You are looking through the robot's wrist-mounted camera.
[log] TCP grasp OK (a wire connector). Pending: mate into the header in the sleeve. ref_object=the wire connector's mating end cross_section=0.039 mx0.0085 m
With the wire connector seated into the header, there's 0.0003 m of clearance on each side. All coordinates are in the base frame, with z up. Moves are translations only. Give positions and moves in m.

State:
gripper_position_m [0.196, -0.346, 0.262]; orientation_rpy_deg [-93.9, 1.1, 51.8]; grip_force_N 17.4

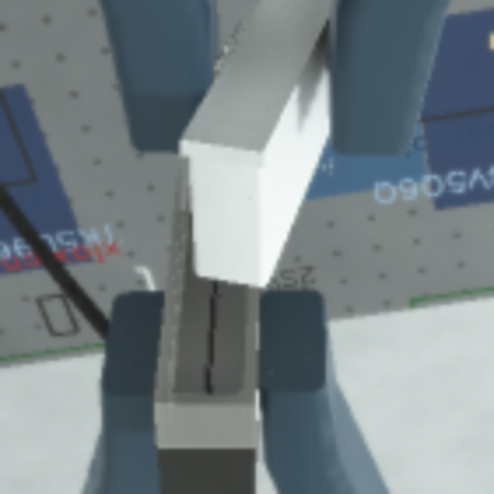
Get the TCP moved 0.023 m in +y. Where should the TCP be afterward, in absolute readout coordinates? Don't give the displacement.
[0.196, -0.323, 0.262]
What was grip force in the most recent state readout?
17.4 N
